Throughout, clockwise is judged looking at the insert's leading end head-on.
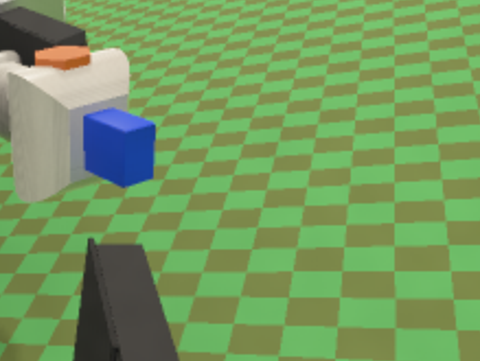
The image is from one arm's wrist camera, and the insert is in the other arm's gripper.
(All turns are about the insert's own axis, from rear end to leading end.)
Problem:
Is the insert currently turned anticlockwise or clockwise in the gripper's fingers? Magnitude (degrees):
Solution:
10 deg clockwise

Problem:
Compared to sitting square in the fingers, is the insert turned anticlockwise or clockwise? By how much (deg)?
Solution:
10 deg clockwise
